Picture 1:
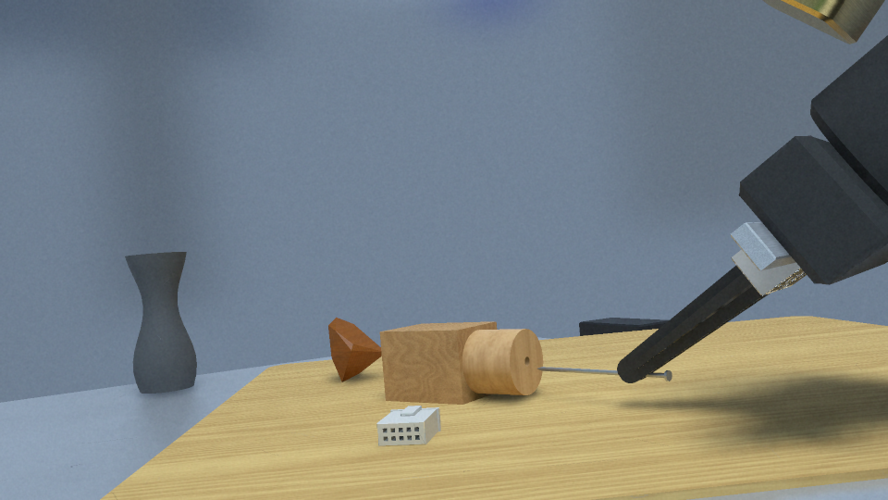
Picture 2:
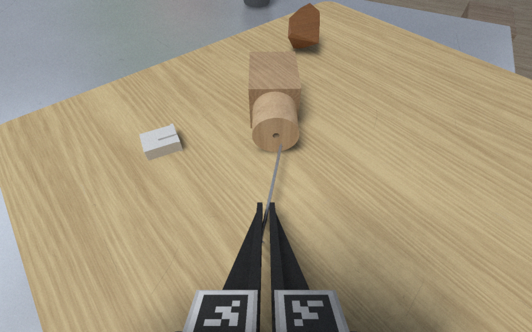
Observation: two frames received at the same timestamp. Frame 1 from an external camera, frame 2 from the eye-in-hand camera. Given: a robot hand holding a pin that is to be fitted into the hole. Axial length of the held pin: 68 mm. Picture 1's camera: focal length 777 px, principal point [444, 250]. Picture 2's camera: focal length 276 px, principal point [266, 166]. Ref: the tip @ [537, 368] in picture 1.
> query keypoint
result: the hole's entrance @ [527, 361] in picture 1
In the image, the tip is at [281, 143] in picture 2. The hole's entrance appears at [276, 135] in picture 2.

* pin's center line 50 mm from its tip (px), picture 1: [630, 373]
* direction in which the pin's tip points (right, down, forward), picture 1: [-0.67, 0.07, 0.74]
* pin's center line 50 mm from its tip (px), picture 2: [266, 211]
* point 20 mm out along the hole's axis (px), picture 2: [277, 159]
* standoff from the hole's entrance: 3.0 mm
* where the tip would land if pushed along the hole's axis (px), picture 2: [281, 139]
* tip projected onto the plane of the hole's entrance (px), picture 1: [531, 368]
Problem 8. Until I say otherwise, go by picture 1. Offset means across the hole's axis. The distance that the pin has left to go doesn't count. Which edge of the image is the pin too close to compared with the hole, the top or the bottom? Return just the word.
bottom
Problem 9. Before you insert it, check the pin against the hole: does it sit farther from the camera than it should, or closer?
Farther
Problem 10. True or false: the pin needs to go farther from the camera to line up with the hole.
False
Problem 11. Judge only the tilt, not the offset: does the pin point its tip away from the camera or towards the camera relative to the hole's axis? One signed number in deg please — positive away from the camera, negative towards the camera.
+12
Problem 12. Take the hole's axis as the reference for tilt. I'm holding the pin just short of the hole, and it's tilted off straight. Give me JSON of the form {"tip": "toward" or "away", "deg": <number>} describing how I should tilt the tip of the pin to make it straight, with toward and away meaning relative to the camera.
{"tip": "toward", "deg": 12}
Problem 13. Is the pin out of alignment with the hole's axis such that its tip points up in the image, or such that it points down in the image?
up
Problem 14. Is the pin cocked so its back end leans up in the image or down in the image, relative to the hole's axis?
down
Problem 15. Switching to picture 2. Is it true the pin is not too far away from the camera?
No
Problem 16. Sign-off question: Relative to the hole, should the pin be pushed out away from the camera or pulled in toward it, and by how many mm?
In toward the camera, 4.0 mm
